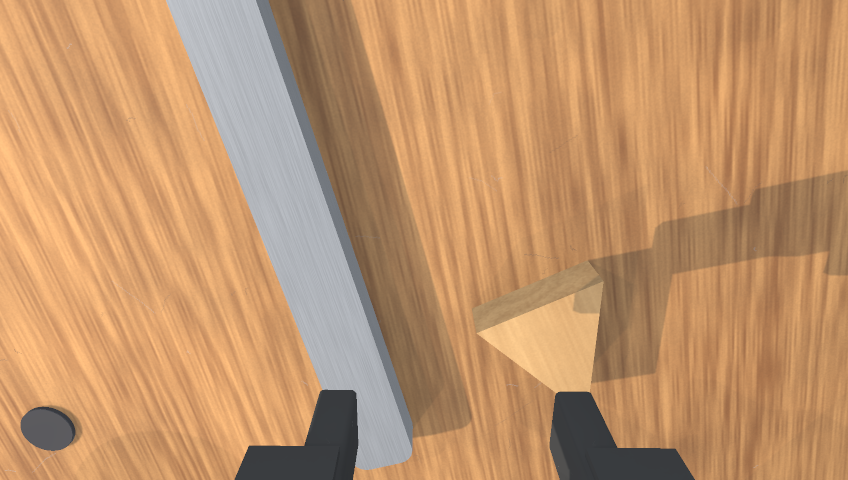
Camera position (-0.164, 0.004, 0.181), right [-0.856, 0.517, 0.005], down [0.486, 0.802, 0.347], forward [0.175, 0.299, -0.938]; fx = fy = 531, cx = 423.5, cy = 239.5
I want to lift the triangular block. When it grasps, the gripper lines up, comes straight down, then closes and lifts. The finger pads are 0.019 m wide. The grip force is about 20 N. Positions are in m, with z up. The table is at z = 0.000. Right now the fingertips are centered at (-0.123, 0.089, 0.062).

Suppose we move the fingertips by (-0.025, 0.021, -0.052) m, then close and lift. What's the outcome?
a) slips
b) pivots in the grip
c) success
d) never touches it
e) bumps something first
c
